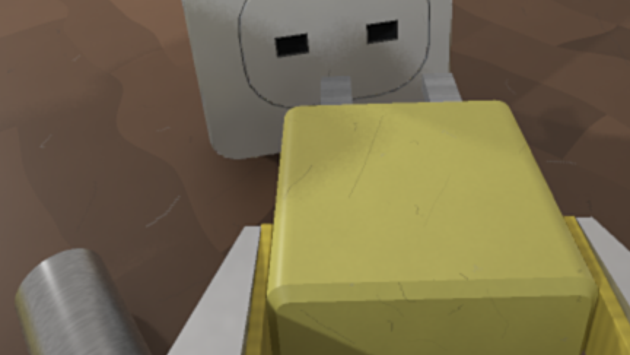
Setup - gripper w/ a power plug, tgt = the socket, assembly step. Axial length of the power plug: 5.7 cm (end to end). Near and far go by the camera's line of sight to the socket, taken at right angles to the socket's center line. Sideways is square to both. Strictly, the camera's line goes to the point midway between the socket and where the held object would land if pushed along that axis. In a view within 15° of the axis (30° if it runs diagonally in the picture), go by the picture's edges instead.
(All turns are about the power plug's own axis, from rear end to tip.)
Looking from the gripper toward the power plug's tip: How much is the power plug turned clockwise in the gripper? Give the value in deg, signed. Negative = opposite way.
0.0
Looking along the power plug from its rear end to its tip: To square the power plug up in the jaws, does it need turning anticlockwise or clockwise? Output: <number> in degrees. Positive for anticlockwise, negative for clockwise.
0.0
